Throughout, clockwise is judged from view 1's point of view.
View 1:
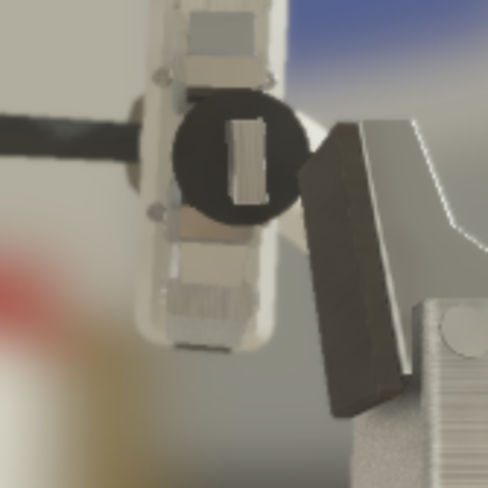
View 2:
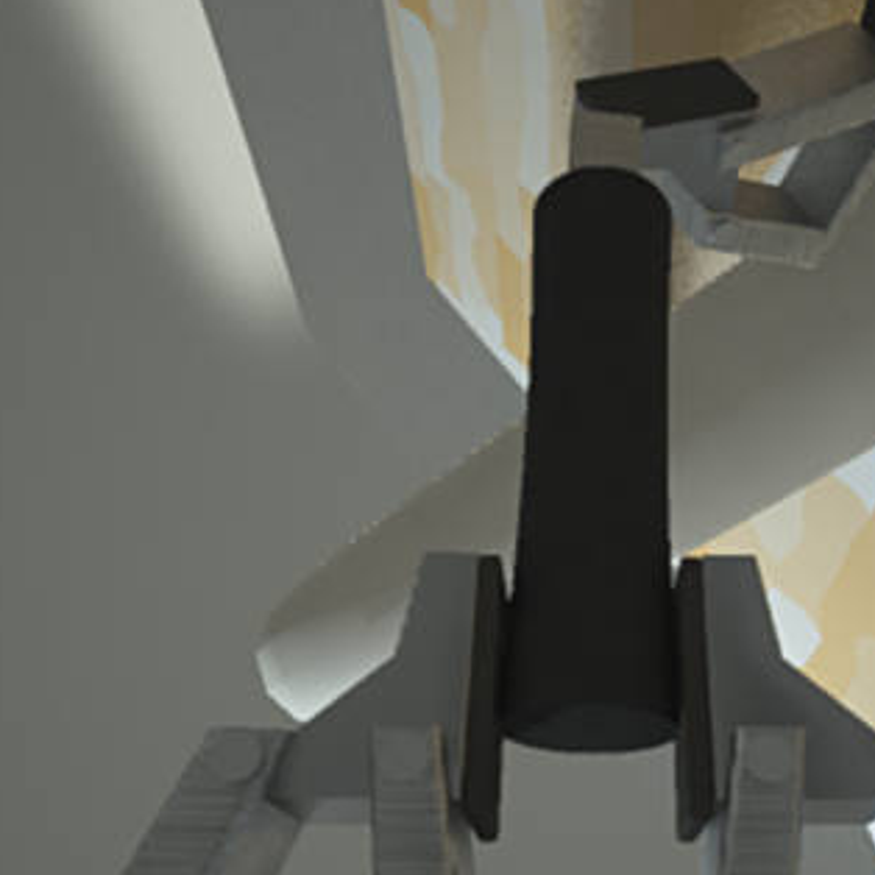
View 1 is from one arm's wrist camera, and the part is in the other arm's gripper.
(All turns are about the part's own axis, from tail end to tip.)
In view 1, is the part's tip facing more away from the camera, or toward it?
Toward
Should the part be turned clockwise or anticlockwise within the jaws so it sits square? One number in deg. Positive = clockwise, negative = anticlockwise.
5
